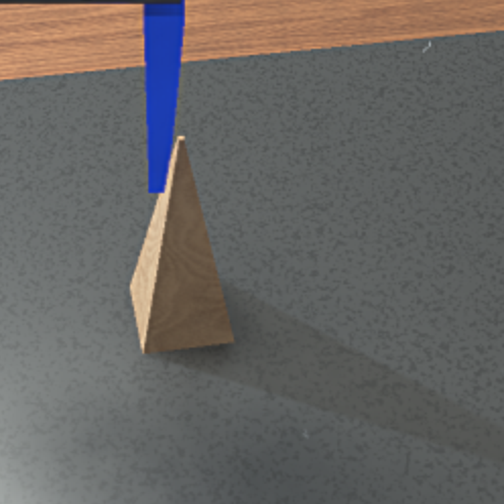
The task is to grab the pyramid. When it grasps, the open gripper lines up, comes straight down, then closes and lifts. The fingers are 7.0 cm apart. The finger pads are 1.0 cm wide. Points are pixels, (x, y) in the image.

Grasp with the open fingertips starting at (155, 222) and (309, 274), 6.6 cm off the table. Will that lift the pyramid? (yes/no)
no
